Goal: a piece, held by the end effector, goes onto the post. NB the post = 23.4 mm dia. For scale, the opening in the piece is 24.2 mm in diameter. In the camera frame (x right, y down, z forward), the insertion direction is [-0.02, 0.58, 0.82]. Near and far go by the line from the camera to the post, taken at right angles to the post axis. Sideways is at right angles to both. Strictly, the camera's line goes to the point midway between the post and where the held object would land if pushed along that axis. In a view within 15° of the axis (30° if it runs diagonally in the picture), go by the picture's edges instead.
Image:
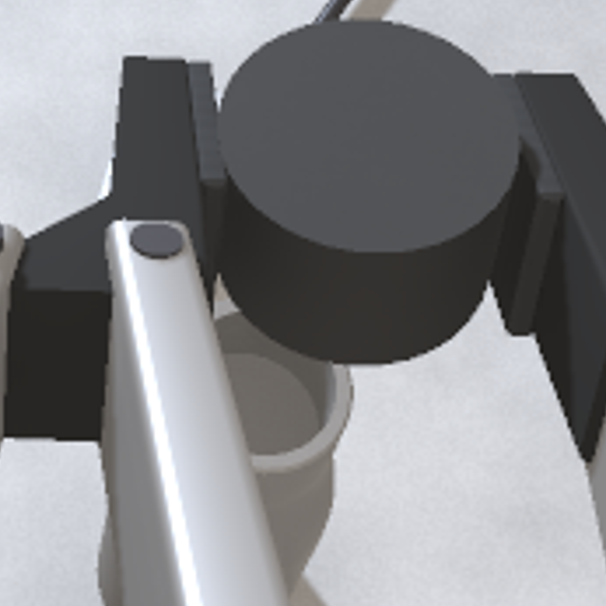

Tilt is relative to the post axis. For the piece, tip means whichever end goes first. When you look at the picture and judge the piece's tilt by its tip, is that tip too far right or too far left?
The tip is too far right.
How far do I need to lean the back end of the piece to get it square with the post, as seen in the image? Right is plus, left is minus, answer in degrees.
8°
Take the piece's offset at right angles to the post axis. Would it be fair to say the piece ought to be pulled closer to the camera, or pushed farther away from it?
pushed
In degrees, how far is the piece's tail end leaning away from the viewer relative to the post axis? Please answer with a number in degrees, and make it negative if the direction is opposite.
4
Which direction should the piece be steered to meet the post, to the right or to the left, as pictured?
It should be steered to the left.
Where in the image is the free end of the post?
(258, 381)
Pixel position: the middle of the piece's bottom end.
(350, 248)
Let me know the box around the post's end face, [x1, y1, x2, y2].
[168, 299, 349, 468]
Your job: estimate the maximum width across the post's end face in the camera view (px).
186
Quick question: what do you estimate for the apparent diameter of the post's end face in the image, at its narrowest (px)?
164
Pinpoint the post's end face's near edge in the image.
(228, 460)
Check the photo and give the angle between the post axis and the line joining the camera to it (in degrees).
26
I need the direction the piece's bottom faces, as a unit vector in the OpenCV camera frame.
[0.07, 0.66, 0.75]
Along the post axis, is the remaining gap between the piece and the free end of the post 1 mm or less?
No
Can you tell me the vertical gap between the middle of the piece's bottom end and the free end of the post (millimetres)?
42.3
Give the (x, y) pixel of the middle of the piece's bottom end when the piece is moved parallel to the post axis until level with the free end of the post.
(285, 413)
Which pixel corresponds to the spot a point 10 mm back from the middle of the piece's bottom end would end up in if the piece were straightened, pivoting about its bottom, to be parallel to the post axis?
(369, 199)
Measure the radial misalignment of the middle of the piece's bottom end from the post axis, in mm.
5.1
